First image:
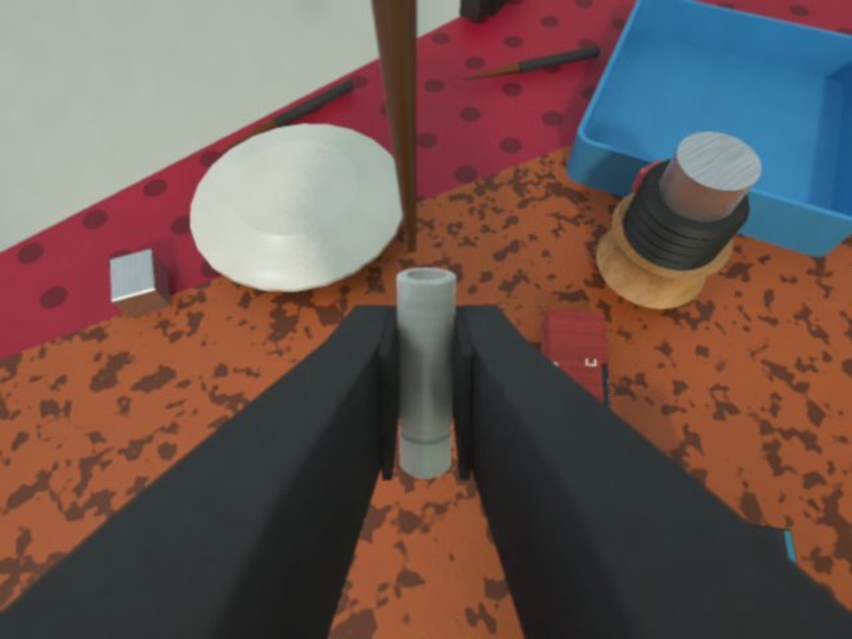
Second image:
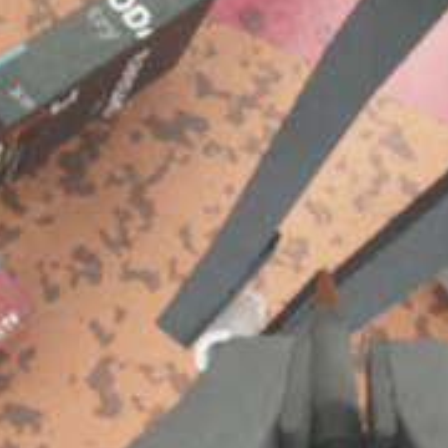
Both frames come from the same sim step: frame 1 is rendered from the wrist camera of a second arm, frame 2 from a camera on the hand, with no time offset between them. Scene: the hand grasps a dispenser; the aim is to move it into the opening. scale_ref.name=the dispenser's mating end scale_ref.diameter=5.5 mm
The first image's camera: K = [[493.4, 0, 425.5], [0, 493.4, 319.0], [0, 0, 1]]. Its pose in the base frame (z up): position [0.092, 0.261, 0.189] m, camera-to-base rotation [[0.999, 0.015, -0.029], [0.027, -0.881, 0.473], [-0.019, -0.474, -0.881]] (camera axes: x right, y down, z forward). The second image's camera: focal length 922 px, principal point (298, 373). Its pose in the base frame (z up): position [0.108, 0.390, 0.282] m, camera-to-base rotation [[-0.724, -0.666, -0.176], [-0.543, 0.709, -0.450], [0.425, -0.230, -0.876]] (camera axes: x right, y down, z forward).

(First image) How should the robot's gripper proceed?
Swing the dispenser's tail end 4° to the right, pivoting on its tip. Shift the dispenser 2.2 mm to the right and 29.4 mm further from the camera. Then slide it straight in.
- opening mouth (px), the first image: (426, 274)
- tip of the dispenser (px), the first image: (411, 251)
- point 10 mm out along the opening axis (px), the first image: (426, 220)
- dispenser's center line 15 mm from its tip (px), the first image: (402, 121)
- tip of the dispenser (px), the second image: (324, 268)
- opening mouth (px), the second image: (221, 358)
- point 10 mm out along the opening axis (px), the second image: (215, 373)
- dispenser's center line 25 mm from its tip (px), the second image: (327, 307)
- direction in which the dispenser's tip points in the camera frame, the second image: [0.01, -0.35, 0.93]
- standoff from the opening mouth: 10.6 mm
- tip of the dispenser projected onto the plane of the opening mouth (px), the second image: (325, 258)
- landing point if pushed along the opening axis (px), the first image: (412, 330)
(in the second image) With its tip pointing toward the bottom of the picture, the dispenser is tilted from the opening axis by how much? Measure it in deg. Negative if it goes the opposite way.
-3
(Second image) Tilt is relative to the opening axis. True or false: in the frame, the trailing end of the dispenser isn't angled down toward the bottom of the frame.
False
